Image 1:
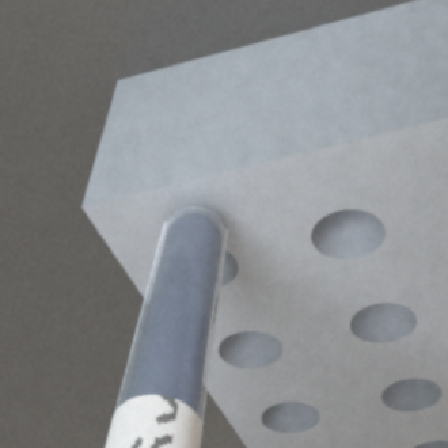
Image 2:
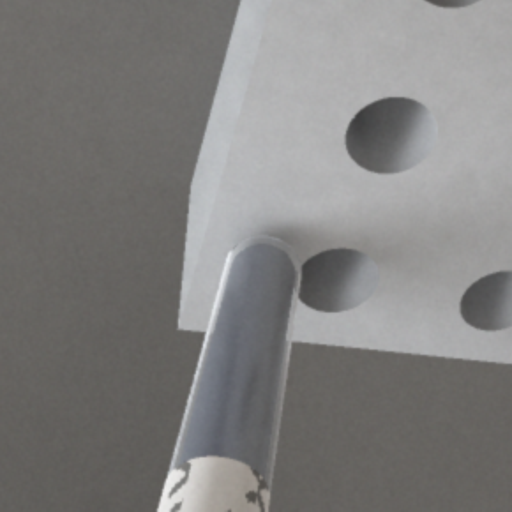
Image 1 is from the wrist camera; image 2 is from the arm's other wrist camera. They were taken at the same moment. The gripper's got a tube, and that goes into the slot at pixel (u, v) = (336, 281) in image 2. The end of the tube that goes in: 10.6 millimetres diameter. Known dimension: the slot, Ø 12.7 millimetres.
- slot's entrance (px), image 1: (202, 267)
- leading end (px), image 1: (195, 230)
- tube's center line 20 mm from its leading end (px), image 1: (175, 331)
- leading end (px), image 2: (264, 263)
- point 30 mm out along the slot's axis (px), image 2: (363, 478)
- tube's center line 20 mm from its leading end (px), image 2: (240, 381)
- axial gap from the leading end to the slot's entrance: 2 mm
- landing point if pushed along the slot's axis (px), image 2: (264, 252)
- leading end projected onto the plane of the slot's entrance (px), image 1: (196, 219)
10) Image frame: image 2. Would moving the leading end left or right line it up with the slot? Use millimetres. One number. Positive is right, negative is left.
10
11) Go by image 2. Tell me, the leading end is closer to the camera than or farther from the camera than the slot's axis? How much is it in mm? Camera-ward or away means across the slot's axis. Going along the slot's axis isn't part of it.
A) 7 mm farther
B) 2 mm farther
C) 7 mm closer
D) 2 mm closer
C
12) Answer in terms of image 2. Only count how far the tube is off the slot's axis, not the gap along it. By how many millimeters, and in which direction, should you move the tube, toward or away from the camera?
7 mm away from the camera
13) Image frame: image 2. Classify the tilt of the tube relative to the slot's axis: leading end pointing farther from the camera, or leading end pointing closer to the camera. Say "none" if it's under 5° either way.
none
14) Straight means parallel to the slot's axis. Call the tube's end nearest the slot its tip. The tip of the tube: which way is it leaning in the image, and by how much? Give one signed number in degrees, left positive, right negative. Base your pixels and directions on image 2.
-9°
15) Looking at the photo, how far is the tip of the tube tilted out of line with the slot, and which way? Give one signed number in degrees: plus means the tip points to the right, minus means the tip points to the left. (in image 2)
9°
